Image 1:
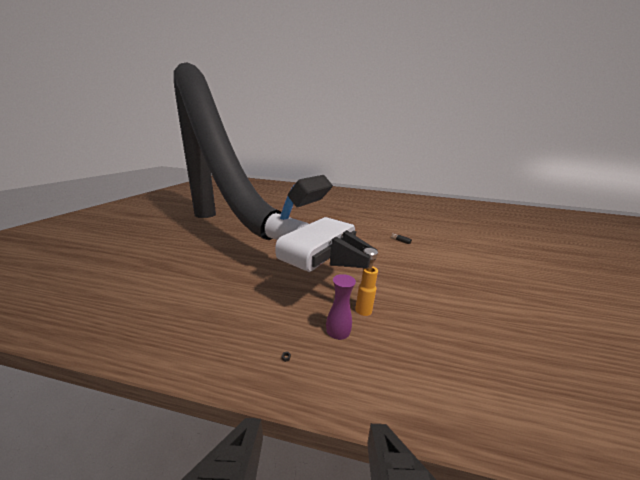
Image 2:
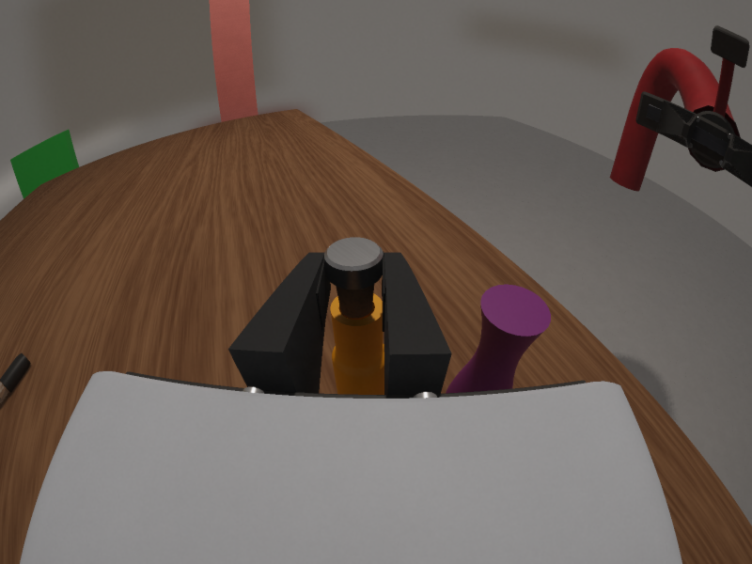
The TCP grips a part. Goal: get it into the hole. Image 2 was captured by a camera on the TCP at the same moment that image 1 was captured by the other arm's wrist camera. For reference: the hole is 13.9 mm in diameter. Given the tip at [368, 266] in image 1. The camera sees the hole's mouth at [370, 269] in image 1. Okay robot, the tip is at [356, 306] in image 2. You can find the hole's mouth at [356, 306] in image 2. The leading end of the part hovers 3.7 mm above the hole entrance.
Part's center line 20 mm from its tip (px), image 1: [370, 253]
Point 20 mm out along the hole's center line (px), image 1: [372, 257]
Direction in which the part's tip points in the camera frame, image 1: [-0.06, 0.91, 0.41]
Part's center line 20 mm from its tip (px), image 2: [353, 262]
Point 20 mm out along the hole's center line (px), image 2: [354, 264]
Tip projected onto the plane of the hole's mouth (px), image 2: [356, 314]
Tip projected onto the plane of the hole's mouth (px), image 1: [367, 268]
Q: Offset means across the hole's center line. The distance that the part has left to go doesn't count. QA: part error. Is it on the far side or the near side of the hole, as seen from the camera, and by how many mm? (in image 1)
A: Far side, 1.2 mm
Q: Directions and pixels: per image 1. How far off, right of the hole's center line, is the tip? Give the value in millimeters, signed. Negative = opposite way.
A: -3.8
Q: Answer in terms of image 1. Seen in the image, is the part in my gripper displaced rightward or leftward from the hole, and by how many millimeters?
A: Leftward, 3.8 mm
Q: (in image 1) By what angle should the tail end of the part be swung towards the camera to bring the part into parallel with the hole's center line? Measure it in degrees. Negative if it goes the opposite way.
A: 0.0
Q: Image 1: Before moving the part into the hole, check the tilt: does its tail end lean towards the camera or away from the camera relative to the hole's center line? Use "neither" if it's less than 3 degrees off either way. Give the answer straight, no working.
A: neither
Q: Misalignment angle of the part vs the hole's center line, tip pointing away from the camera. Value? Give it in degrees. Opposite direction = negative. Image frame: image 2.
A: 0.0
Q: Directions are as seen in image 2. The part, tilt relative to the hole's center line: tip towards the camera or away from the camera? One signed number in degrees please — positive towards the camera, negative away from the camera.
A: 0.0
